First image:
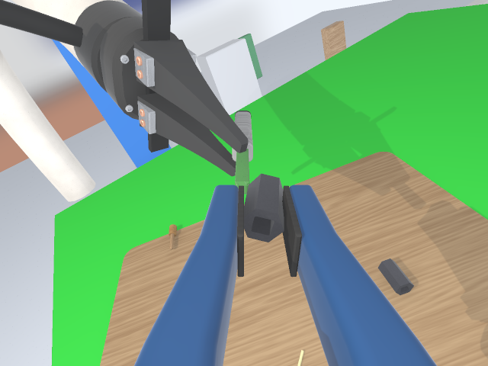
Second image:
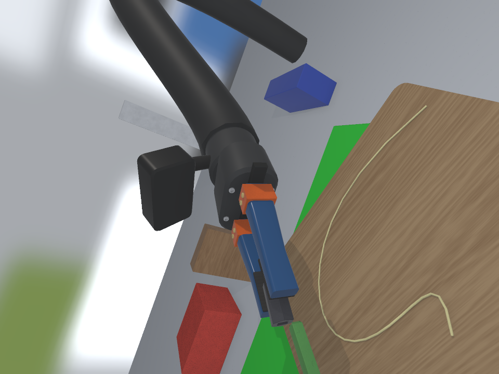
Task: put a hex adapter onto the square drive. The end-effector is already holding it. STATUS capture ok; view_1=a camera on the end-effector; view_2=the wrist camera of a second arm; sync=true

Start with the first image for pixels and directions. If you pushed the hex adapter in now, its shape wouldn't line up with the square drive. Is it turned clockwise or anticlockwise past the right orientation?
It's turned clockwise past it.
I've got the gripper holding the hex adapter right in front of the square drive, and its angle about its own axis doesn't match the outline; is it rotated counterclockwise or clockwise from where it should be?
It's rotated 12° clockwise from where it should be.
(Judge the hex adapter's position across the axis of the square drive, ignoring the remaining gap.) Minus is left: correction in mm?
-10 mm
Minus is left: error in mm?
10 mm
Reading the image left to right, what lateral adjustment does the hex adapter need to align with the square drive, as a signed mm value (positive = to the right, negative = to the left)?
-10 mm
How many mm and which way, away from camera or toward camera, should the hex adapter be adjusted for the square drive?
2 mm away from the camera.
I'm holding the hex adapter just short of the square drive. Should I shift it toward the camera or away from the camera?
I should shift it away from the camera.
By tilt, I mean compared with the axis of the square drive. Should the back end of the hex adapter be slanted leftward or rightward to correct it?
It should be slanted rightward.
